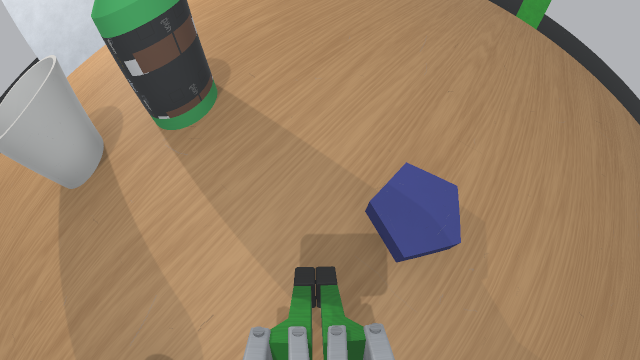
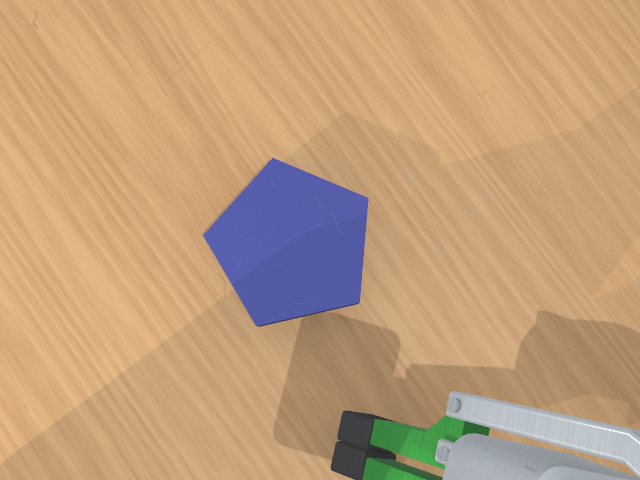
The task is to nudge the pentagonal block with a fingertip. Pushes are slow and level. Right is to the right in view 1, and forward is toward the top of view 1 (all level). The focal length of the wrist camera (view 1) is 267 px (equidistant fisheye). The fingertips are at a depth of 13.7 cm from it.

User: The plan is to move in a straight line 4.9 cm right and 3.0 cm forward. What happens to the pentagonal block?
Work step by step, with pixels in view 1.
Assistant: The push goes from (315, 279) to (398, 225).
In view 1, it goes mostly right.
The center of mass is at (417, 213).
The push's line passes through the center of mass.
Pushing right, through the center of mass, slides it with almost no turn.
Answer: It slides along with almost no turn.

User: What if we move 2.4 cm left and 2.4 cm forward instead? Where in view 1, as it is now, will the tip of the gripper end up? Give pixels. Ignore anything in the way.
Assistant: (272, 235)

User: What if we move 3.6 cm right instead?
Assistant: (381, 277)
